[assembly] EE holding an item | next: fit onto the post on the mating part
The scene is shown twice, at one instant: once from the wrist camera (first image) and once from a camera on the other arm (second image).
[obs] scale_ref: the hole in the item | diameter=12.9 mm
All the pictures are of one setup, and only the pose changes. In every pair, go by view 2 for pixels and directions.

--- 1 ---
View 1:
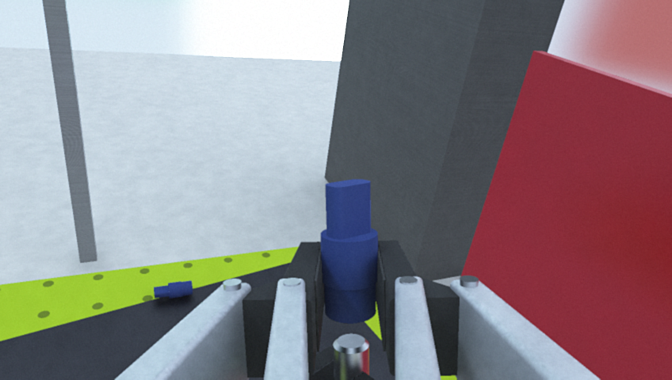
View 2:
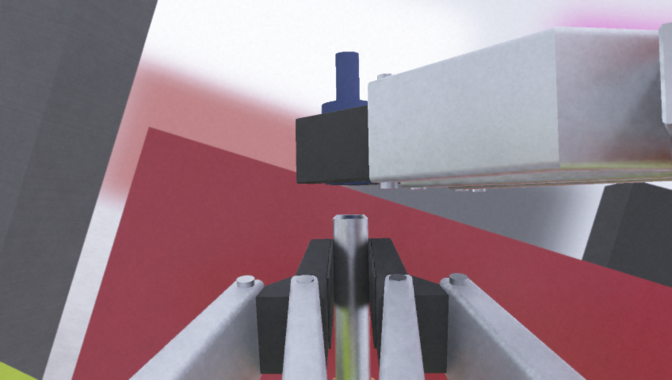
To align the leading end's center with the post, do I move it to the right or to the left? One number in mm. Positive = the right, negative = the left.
0.0
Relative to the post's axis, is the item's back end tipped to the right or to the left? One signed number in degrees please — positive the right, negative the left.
0
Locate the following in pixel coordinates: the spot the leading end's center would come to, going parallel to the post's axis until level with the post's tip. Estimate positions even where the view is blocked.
[350, 214]

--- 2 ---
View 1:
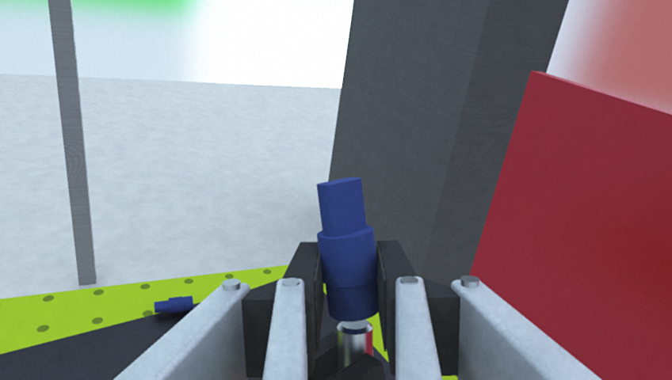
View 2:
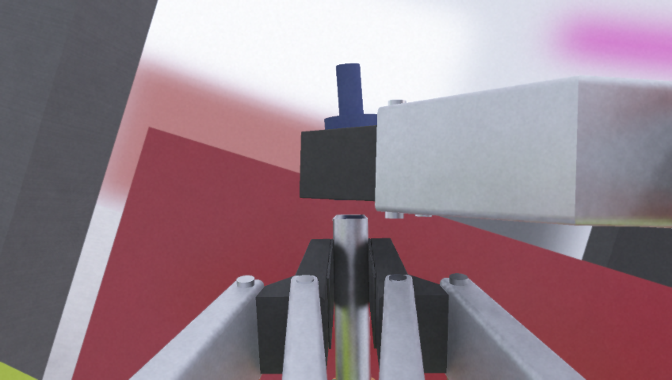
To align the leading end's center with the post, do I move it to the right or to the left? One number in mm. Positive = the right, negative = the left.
-2.5
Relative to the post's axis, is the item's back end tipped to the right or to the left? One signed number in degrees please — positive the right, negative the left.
-3
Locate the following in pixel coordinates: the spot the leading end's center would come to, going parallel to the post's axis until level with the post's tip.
[357, 214]

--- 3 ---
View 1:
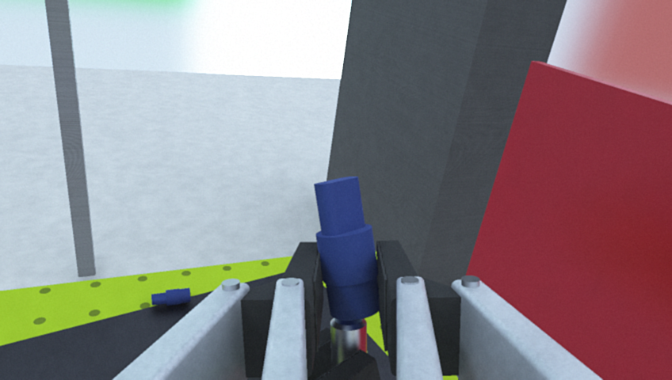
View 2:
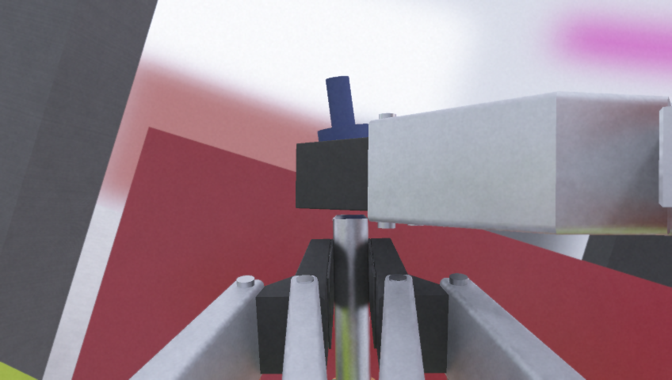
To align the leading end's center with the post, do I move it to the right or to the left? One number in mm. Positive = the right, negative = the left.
-1.4
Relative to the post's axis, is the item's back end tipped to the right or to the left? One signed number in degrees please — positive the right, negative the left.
-6
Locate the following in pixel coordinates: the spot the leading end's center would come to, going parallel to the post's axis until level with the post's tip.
[354, 214]

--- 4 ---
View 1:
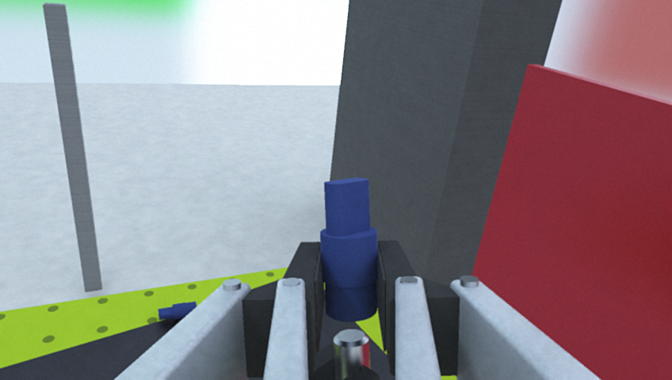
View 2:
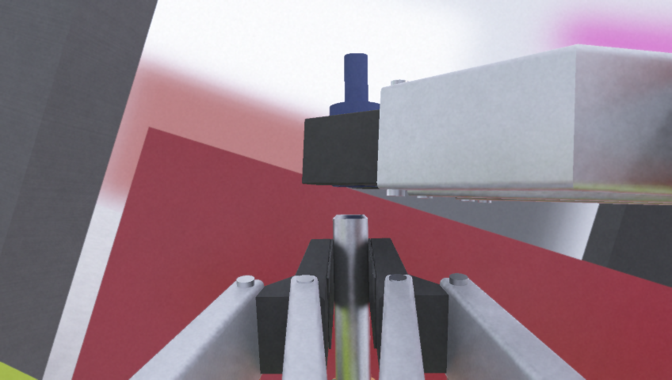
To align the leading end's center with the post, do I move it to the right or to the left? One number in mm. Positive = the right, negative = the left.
-2.5
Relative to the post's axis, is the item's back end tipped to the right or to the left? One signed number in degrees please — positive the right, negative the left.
1
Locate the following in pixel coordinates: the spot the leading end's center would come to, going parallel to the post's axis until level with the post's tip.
[357, 214]

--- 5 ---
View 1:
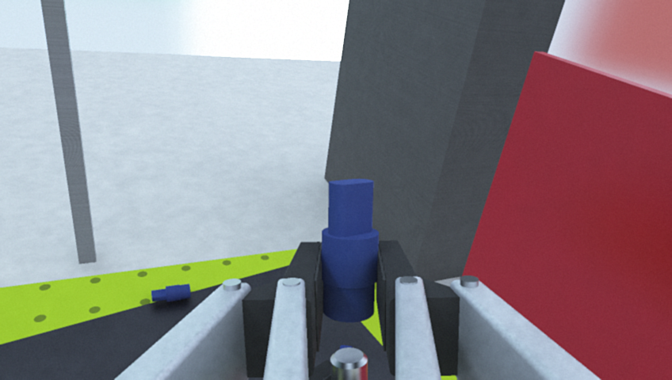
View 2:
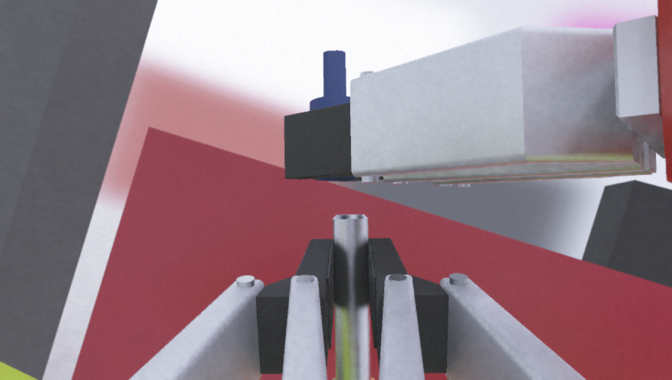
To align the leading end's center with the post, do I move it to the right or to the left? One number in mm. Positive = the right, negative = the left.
4.3
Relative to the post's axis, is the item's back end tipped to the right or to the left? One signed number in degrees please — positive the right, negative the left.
0
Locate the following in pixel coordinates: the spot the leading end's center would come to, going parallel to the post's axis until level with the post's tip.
[337, 214]

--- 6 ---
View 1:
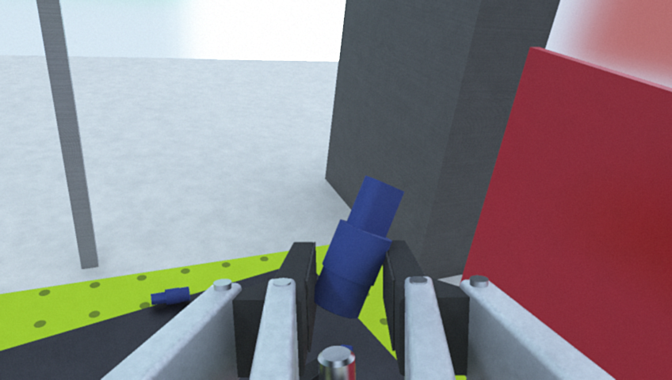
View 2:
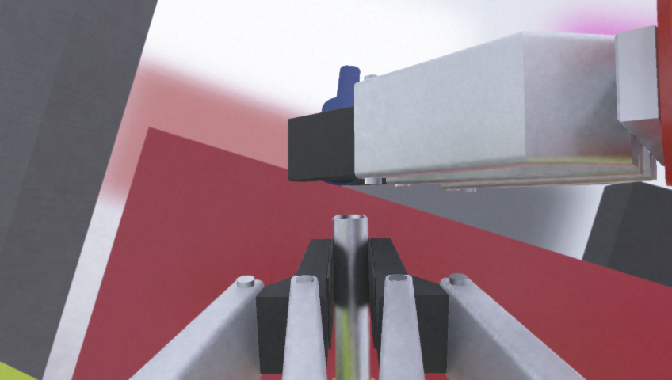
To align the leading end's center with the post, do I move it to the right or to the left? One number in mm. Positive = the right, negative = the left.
3.6
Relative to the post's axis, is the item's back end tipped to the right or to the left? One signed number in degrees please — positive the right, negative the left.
6
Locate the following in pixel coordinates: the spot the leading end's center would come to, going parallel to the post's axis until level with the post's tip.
[339, 214]
